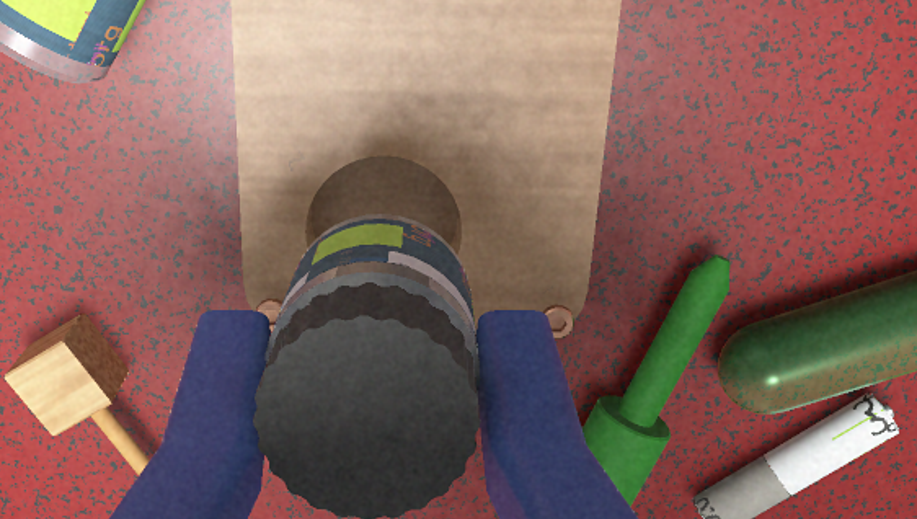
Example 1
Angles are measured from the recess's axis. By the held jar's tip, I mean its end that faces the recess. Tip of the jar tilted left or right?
Right
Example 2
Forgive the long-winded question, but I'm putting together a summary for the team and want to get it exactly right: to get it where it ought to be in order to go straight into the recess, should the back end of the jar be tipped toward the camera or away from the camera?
Away
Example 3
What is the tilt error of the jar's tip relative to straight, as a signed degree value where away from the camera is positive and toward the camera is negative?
+2.1°
